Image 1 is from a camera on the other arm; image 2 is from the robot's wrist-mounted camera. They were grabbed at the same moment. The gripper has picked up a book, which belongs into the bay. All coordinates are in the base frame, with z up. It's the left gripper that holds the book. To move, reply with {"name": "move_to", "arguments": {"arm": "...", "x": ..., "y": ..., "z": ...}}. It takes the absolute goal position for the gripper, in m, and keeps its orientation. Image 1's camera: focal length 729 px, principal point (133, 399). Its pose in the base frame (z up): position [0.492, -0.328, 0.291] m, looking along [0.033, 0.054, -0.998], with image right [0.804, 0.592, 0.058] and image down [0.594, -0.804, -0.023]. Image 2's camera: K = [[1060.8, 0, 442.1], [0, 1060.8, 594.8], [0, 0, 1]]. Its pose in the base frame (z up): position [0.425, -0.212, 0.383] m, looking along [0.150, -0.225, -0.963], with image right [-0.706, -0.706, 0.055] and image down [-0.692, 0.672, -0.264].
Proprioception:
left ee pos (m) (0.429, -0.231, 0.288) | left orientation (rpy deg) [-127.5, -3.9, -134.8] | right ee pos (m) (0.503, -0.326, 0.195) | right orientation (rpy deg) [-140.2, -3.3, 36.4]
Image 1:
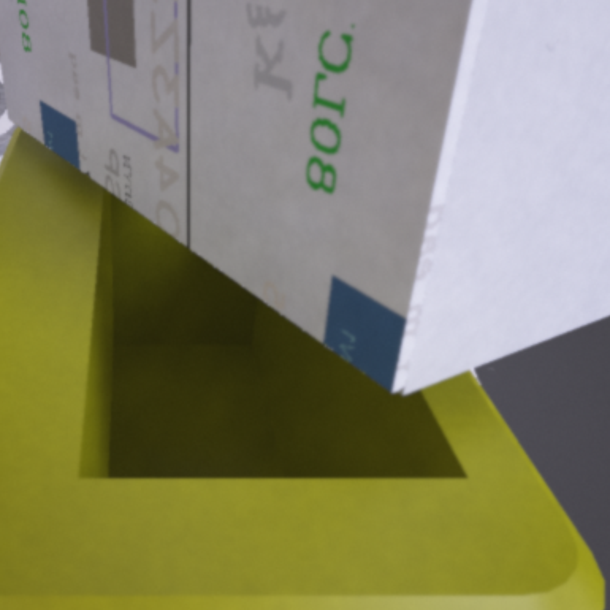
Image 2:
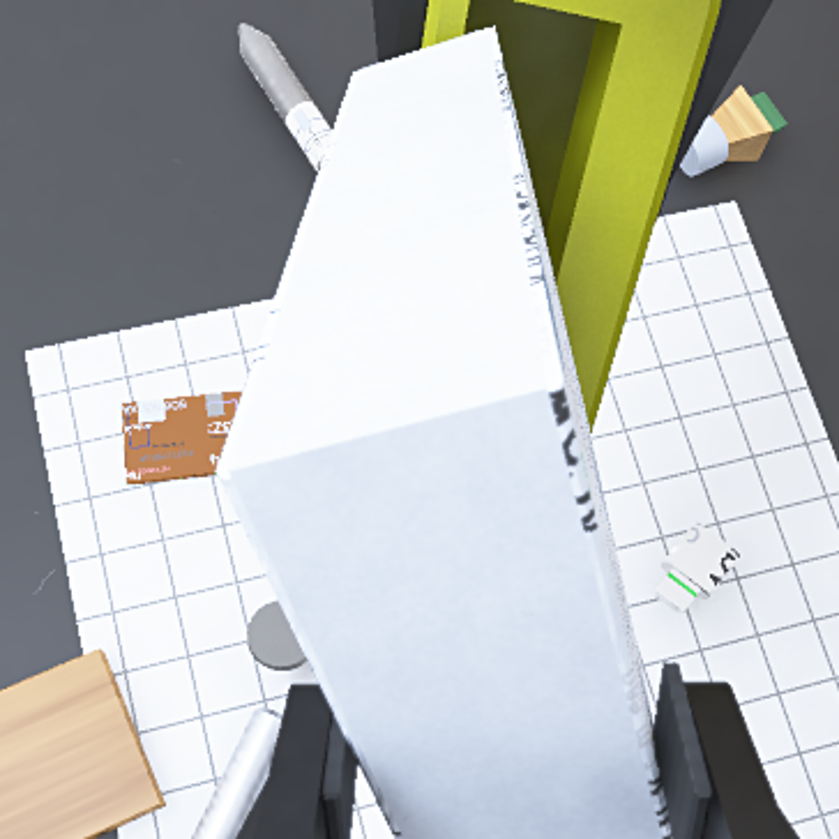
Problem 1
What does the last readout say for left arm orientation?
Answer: [-127.5, -3.9, -134.8]

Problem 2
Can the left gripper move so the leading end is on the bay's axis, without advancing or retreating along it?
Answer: {"name": "move_to", "arguments": {"arm": "left", "x": 0.429, "y": -0.234, "z": 0.291}}
